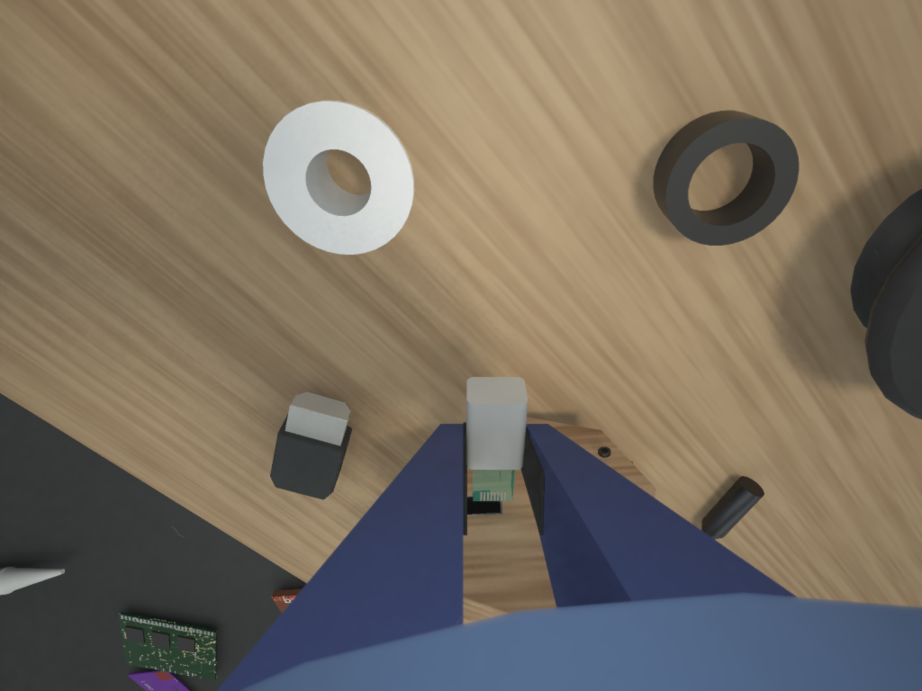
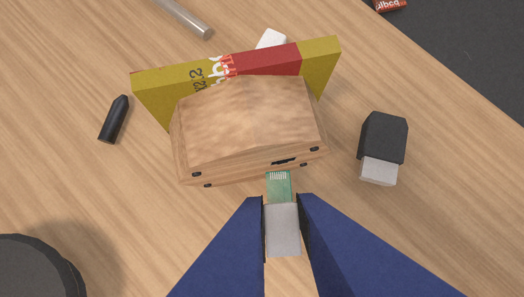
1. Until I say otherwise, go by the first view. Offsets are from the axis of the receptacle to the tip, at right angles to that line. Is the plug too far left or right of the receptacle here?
right
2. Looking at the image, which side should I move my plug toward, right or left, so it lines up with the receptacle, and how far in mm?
Left, 4 mm
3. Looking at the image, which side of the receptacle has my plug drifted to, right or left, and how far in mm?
Right, 4 mm
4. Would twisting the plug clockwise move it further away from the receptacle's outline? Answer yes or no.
No
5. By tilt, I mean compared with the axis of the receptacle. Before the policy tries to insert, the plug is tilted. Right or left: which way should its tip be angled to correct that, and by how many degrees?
Right, 9 degrees
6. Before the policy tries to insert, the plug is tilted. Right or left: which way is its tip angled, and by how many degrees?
Left, 9 degrees
